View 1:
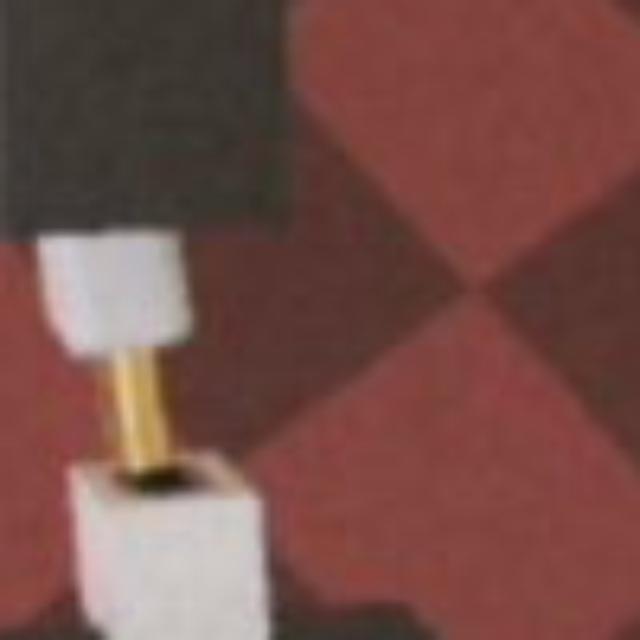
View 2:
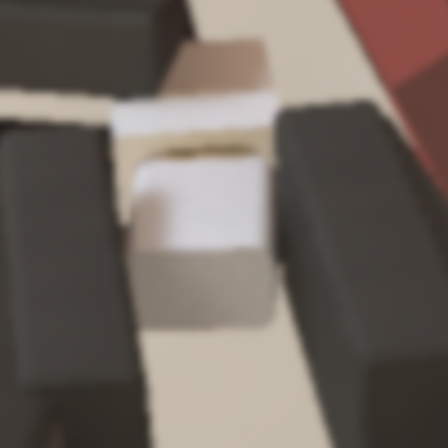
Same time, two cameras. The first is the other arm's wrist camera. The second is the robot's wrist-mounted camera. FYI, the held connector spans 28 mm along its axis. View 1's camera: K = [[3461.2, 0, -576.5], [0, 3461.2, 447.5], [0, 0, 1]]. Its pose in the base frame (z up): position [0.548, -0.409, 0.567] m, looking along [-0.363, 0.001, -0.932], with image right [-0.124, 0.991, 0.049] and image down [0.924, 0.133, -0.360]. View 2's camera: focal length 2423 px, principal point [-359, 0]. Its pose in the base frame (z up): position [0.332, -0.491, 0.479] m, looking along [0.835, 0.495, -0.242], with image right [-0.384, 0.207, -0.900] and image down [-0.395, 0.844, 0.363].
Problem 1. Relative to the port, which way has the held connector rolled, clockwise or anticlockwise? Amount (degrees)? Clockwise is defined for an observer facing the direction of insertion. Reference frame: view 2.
0°
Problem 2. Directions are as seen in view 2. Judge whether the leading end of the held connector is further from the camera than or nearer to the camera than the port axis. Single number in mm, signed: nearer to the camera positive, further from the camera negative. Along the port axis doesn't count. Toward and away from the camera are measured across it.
+1.0
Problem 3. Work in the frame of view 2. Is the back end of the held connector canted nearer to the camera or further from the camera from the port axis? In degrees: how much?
Nearer, 4°
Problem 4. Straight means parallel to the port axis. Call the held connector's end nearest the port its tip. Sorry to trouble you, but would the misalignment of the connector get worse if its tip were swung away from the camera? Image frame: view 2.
Yes
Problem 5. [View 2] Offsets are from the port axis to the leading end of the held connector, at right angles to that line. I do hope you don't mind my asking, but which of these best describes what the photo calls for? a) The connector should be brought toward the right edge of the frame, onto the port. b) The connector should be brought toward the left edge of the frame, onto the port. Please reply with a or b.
b
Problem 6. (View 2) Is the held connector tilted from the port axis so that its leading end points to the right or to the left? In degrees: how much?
Right, 4°
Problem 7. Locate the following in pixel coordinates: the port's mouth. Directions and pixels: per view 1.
[160, 480]
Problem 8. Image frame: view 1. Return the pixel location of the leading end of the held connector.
[137, 454]
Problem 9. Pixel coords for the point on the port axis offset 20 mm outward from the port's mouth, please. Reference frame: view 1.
[129, 113]
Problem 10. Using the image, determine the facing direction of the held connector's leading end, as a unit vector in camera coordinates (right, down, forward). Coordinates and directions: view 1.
[0.18, 0.96, 0.22]
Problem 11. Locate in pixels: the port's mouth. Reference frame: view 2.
[200, 174]
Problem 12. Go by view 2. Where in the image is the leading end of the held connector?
[209, 168]
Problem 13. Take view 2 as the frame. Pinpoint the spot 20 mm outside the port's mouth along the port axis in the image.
[211, 272]
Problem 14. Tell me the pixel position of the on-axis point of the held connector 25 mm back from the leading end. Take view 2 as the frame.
[200, 274]
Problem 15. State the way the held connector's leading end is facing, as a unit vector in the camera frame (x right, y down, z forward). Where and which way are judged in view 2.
[0.25, -0.24, 0.94]
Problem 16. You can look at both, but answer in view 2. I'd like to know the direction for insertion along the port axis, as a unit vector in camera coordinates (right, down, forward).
[0.17, -0.30, 0.94]
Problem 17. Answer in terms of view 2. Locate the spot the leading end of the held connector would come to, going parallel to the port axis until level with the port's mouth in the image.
[209, 162]
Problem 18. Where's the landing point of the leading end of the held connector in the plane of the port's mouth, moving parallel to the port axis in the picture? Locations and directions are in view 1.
[139, 479]
